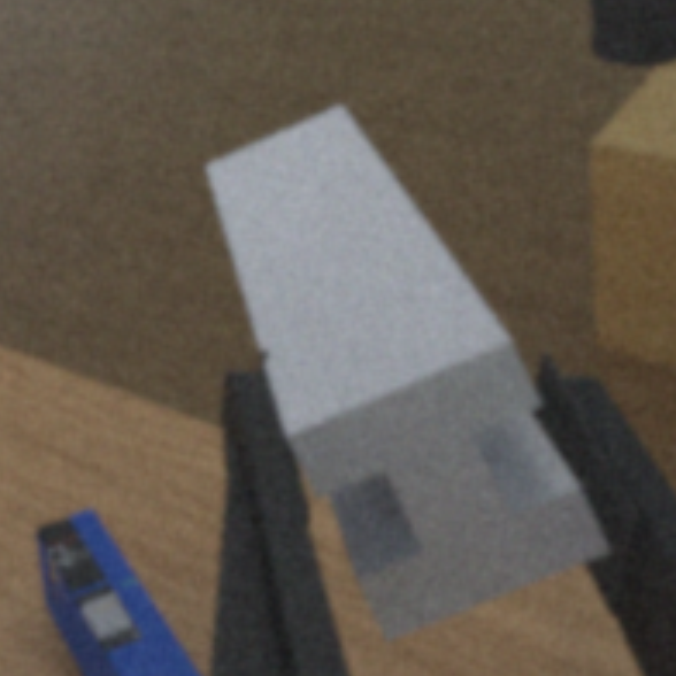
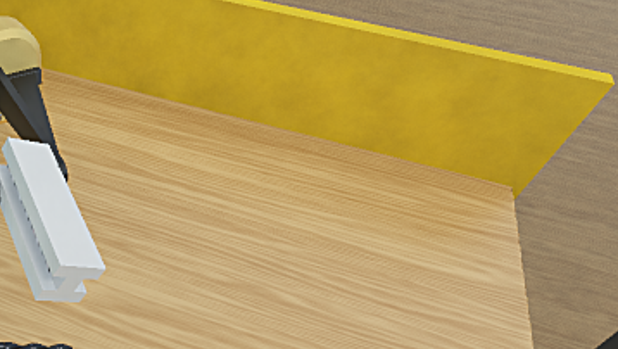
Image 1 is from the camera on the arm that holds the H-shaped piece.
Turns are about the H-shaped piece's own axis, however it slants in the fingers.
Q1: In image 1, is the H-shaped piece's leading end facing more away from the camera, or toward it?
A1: away
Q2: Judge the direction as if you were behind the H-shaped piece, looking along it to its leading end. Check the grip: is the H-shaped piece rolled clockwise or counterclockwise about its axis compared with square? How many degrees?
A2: counterclockwise, 26°
